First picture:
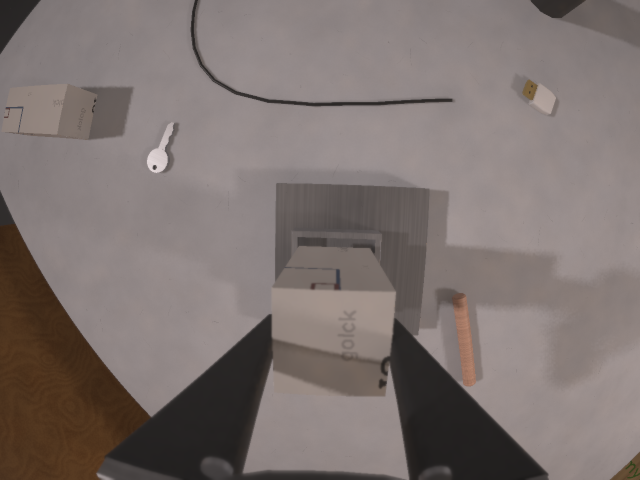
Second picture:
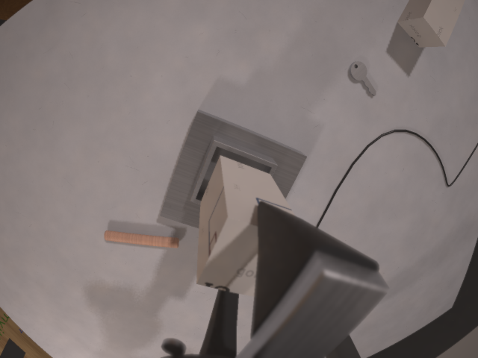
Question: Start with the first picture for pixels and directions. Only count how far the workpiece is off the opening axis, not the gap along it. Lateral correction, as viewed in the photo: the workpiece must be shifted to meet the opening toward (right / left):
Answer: Right
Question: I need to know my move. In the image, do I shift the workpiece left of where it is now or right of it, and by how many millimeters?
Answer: Right of it, 1 mm
